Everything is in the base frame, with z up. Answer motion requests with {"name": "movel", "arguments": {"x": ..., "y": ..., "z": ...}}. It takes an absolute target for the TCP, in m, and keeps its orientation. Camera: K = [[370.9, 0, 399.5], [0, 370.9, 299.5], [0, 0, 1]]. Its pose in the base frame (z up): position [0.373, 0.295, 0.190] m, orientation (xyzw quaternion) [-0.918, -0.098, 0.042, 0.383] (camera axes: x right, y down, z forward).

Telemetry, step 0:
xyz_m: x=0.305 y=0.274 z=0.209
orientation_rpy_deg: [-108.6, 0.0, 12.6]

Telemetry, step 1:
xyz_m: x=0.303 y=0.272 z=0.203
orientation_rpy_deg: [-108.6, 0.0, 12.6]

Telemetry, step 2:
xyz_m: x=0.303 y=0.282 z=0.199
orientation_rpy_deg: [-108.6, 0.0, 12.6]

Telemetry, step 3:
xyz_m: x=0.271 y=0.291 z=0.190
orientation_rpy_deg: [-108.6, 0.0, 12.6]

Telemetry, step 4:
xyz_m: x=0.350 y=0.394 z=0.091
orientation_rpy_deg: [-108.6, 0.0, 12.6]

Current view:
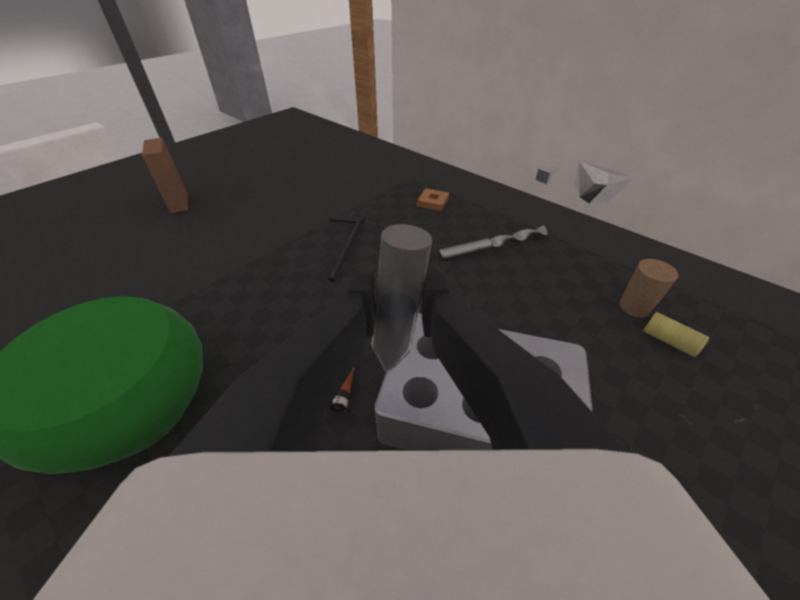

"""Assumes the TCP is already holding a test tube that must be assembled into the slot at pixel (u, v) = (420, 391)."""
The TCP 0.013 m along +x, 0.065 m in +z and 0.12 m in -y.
{"name": "movel", "arguments": {"x": 0.363, "y": 0.274, "z": 0.156}}

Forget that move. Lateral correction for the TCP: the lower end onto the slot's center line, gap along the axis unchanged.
{"name": "movel", "arguments": {"x": 0.365, "y": 0.398, "z": 0.091}}

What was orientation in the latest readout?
[-108.6, 0.0, 12.6]

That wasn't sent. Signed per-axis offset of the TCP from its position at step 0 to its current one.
x=0.045 y=0.120 z=-0.118

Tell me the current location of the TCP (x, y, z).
x=0.350 y=0.394 z=0.091
